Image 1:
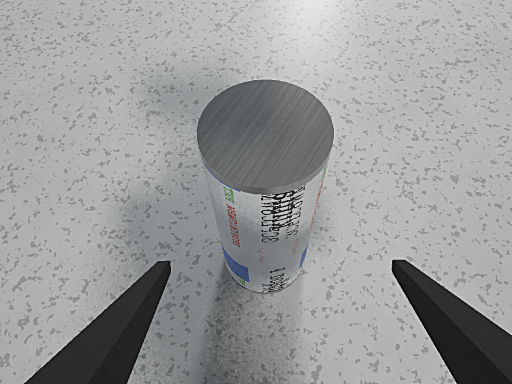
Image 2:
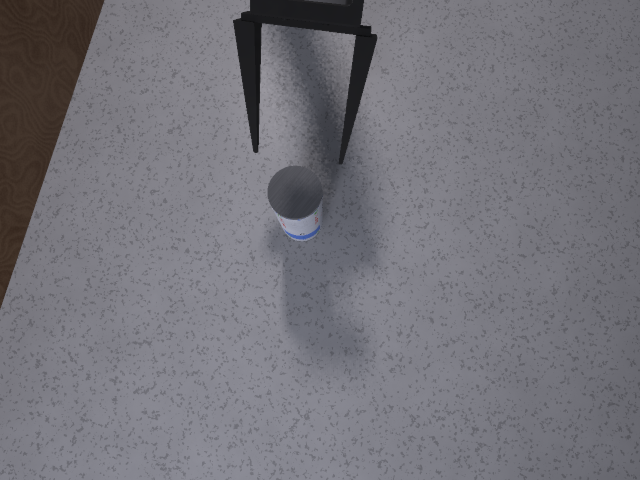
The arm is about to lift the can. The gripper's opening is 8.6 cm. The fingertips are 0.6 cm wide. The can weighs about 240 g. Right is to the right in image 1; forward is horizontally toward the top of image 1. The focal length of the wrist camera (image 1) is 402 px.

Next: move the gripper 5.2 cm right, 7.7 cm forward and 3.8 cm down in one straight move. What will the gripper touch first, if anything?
The can
